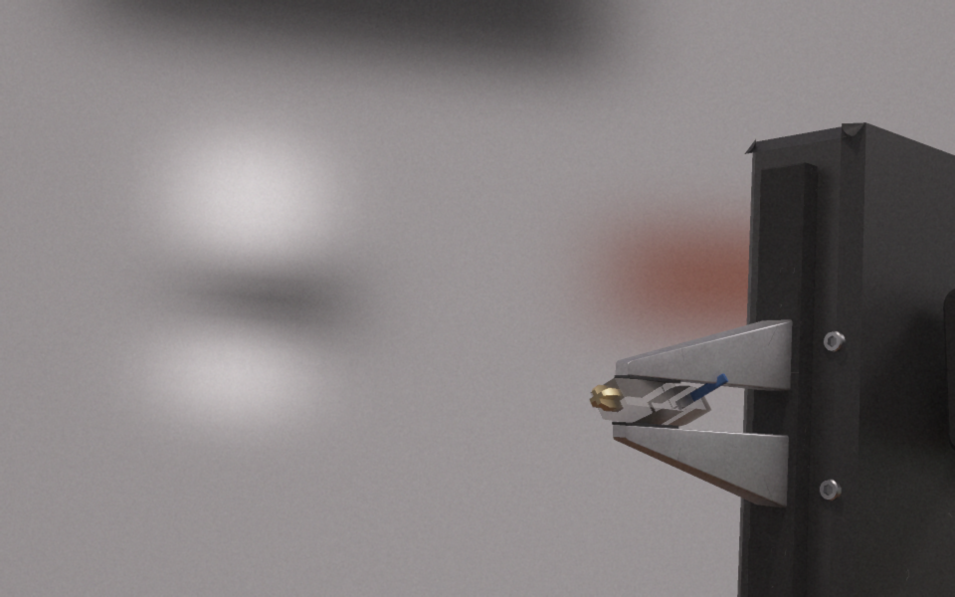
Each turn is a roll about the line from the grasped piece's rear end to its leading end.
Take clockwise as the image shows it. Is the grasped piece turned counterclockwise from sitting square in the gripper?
yes
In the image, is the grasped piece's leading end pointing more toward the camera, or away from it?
toward
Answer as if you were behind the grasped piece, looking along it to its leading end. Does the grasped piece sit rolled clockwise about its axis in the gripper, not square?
yes
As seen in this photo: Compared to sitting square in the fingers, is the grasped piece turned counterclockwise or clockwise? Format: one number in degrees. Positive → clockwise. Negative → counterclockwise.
-31
